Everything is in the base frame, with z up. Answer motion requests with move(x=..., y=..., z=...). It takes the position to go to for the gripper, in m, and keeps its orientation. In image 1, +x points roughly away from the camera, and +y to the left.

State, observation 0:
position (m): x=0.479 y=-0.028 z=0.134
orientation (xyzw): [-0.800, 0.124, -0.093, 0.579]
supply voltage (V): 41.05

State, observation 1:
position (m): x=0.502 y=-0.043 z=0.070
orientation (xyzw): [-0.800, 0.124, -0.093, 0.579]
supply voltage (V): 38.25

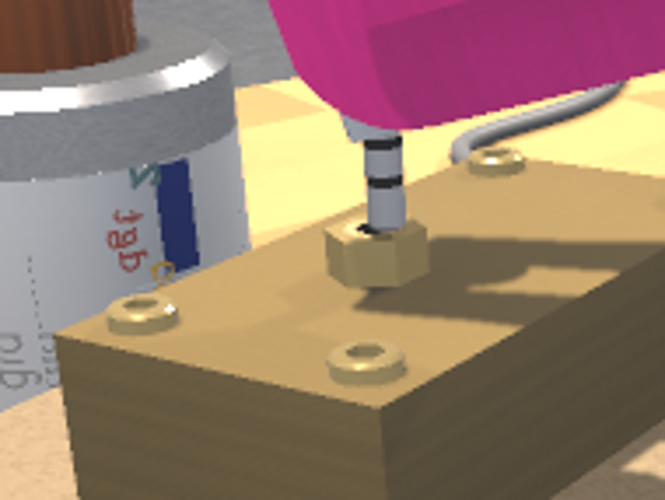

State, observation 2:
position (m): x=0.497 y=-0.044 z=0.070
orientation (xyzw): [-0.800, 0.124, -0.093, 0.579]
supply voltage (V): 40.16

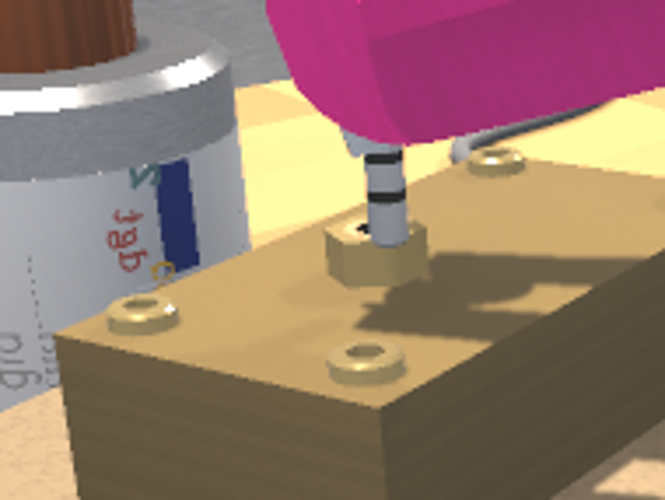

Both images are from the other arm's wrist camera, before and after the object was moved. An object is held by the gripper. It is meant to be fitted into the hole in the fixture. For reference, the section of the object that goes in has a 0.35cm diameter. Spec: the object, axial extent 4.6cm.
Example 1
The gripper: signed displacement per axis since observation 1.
x=-0.005 y=-0.001 z=0.000

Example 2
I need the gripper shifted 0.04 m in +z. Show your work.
Now at x=0.497 y=-0.044 z=0.070
Move by x=0.000 y=0.000 z=0.040
x: 0.497 + 0.000 = 0.497
y: -0.044 + 0.000 = -0.044
z: 0.070 + 0.040 = 0.110
So: move(x=0.497, y=-0.044, z=0.110)
